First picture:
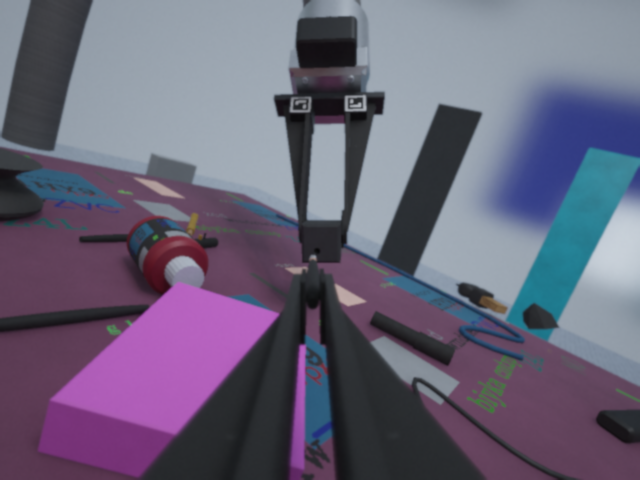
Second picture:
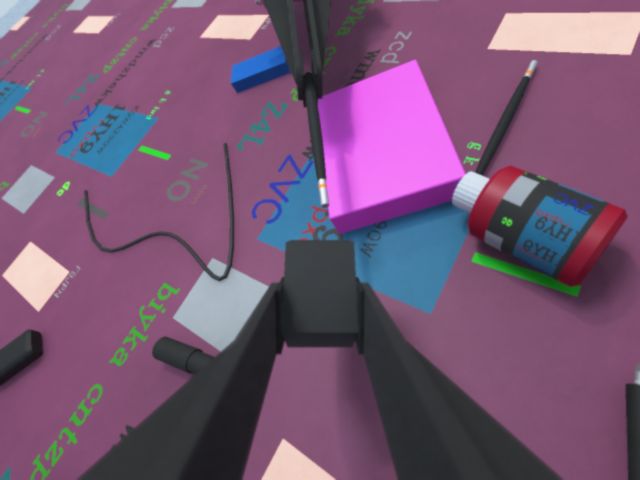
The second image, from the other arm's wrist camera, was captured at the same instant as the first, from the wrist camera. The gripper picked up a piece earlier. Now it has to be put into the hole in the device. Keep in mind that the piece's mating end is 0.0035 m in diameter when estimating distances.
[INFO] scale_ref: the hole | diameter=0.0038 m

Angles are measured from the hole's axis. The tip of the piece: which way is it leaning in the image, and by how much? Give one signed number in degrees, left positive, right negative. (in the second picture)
-6°
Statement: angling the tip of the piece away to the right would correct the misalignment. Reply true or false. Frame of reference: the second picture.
false
